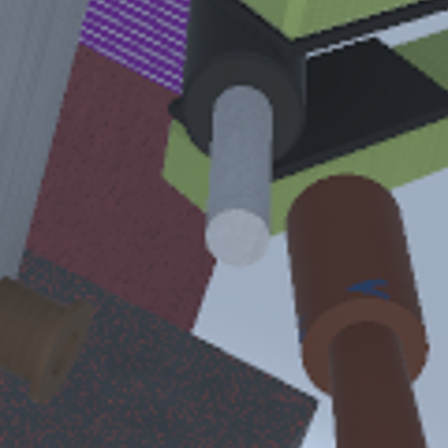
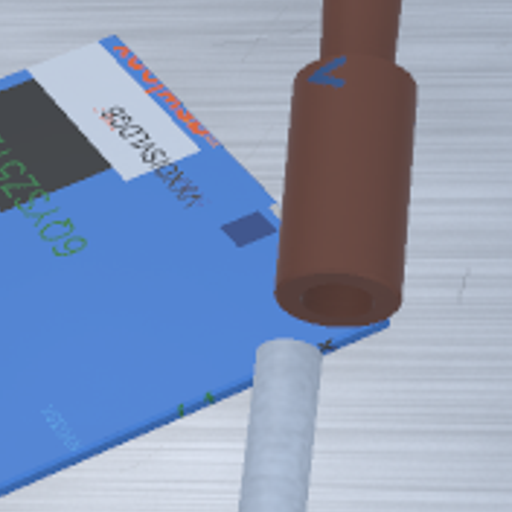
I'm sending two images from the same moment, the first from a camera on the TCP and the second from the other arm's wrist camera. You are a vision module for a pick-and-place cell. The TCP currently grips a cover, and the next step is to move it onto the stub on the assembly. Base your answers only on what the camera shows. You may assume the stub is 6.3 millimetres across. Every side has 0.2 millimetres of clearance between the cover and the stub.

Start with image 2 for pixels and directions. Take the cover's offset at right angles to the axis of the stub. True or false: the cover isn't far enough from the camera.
True
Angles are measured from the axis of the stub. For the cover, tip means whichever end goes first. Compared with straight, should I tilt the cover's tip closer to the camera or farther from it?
Closer to the camera.
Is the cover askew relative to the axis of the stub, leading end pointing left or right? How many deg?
1° right
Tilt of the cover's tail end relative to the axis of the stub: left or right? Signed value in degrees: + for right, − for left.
-1
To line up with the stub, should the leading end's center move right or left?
Left
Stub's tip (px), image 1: (237, 238)
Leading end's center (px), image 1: (343, 224)
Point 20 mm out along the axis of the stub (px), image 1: (233, 352)
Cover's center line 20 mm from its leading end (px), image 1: (363, 345)
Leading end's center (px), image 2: (337, 301)
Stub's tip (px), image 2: (289, 355)
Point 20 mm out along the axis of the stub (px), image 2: (309, 173)
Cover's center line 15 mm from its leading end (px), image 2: (350, 150)
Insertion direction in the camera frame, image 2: [-0.12, 0.95, -0.28]
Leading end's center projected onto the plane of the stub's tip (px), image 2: (337, 306)
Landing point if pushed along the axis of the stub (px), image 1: (343, 222)
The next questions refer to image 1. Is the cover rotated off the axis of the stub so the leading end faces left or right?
Left
